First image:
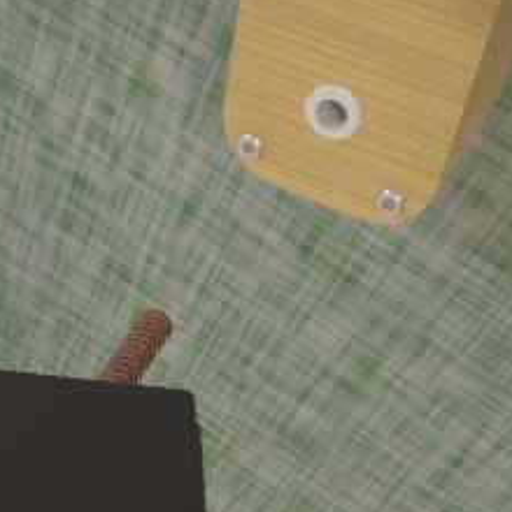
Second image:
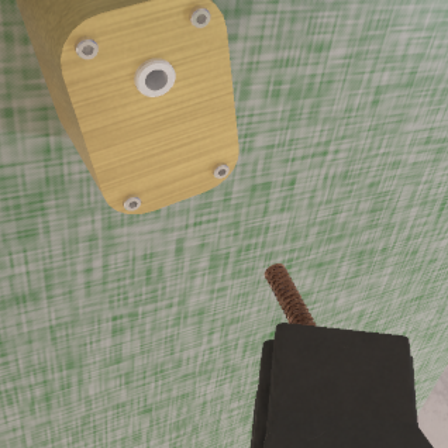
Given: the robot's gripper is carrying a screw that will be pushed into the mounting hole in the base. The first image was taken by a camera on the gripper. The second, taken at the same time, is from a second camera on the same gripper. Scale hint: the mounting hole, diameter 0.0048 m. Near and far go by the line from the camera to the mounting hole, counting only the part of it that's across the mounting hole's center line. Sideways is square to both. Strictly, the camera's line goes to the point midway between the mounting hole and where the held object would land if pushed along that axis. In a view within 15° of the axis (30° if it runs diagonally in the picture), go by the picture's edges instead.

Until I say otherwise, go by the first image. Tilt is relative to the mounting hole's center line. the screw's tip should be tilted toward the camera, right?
yes
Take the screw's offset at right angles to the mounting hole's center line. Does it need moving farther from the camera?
Yes.
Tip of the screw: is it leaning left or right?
Left.
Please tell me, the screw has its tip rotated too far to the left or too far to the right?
Too far to the left.
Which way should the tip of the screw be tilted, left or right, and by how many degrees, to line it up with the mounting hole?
Right, 4 degrees
